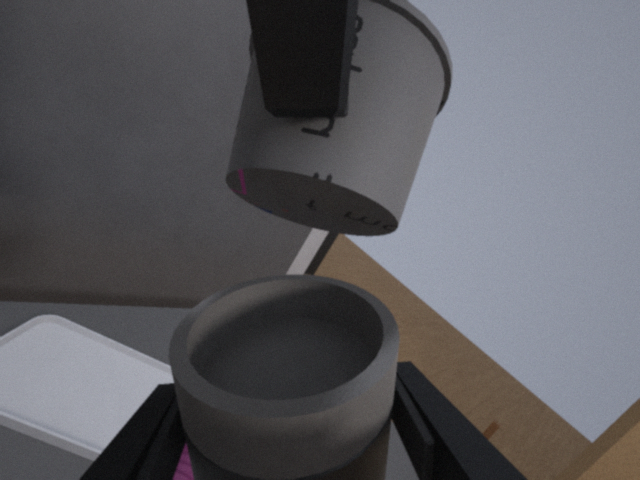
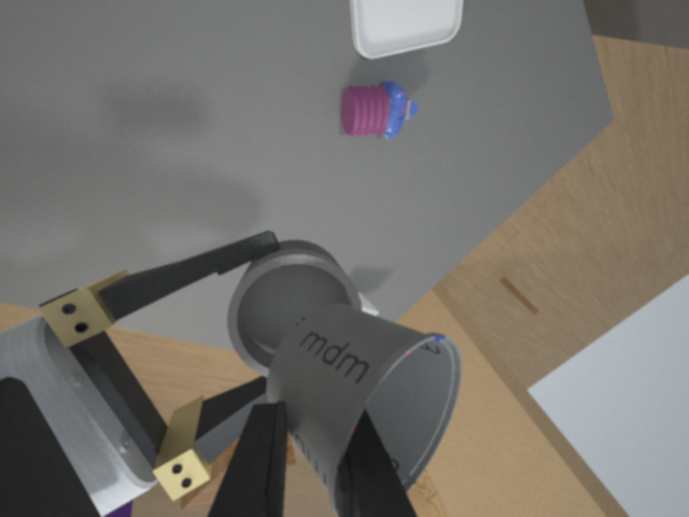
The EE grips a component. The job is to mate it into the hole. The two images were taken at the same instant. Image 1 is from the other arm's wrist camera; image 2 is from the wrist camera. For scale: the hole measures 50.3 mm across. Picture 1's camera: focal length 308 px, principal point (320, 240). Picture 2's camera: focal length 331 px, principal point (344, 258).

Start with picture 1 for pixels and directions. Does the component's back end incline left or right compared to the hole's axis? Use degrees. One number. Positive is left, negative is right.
-17
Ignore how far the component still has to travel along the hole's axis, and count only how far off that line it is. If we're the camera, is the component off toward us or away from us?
away from us
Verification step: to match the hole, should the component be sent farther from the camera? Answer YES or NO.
NO
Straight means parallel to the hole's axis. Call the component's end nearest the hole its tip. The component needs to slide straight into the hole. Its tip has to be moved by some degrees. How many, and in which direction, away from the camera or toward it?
29 degrees, away from the camera.
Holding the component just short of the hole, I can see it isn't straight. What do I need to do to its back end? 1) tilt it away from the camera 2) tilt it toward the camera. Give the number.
2
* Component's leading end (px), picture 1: (311, 209)
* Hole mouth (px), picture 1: (288, 322)
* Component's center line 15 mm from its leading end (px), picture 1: (326, 155)
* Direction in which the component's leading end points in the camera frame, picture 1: [-0.26, 0.95, -0.18]
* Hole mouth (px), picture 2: (297, 320)
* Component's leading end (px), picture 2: (321, 362)
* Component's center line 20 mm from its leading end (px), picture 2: (362, 392)
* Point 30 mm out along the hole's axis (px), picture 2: (299, 352)
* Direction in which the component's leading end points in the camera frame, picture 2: [-0.67, -0.25, 0.70]
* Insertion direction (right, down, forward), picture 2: [-0.17, -0.19, 0.97]
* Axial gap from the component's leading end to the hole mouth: 30 mm
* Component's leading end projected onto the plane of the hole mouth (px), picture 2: (315, 329)
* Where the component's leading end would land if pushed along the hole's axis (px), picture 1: (312, 309)
